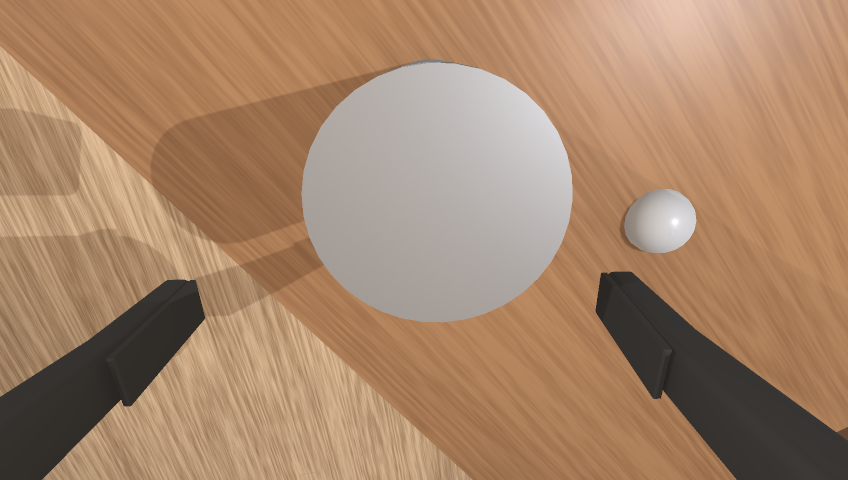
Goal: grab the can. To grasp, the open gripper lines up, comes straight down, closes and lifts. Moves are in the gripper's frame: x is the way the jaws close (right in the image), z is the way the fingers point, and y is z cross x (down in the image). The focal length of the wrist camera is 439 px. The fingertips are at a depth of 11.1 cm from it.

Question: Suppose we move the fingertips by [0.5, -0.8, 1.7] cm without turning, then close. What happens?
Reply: It slips out as the fingers close.

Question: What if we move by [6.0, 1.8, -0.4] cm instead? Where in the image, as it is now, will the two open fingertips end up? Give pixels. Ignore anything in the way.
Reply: [437, 362] and [828, 355]

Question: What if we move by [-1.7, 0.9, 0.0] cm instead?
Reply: [145, 331] and [527, 325]

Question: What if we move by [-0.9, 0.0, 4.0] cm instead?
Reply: [231, 239] and [528, 233]
